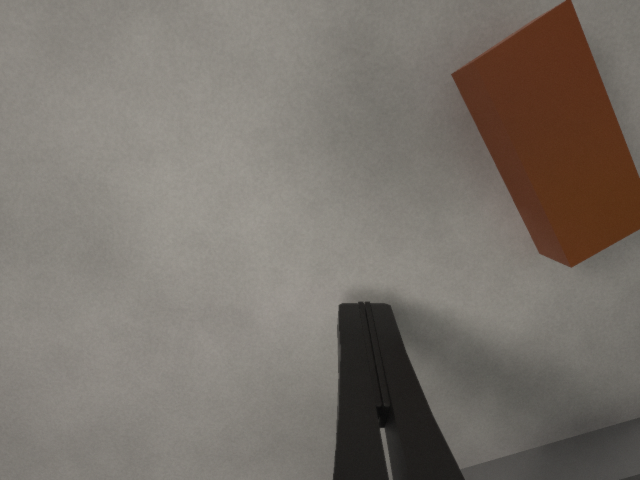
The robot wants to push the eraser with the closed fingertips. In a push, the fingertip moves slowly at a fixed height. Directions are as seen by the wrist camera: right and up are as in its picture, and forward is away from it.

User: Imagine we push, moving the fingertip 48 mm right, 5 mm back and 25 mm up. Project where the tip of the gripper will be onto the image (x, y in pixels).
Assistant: (576, 206)

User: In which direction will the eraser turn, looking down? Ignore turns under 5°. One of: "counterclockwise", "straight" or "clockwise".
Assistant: counterclockwise
